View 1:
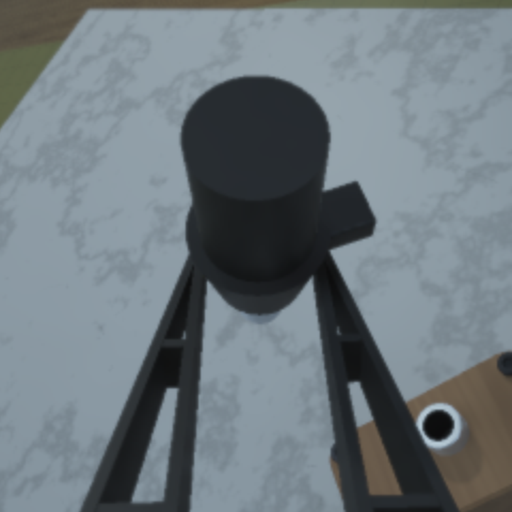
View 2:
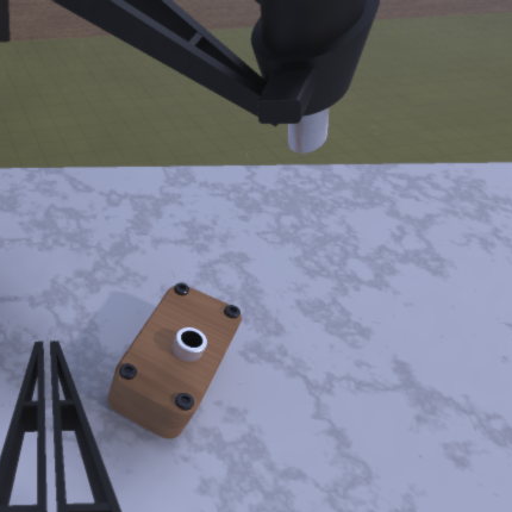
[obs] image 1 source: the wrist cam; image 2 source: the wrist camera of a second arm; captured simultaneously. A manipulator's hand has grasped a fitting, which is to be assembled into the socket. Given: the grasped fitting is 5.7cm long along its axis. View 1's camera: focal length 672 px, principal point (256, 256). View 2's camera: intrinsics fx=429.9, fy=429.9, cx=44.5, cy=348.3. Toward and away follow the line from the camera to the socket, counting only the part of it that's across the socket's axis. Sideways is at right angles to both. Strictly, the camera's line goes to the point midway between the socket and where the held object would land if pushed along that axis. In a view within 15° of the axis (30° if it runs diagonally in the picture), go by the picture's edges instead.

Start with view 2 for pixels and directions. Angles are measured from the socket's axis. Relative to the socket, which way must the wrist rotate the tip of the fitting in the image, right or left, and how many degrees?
Left, 19 degrees
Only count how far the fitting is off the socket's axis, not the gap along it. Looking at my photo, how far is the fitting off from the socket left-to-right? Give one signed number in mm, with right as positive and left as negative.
+3.6 mm
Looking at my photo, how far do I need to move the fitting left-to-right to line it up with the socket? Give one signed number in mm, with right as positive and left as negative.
-3.6 mm
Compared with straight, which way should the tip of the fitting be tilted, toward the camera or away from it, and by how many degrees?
Toward the camera, 26°
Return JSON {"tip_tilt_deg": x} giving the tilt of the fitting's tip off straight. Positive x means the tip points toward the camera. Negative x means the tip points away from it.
{"tip_tilt_deg": -26}
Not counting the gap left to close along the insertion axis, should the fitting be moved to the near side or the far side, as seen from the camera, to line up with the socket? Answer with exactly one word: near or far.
near
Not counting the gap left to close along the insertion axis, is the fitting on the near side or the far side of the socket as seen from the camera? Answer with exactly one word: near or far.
far
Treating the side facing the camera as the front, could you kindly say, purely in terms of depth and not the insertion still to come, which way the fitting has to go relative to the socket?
Toward the front
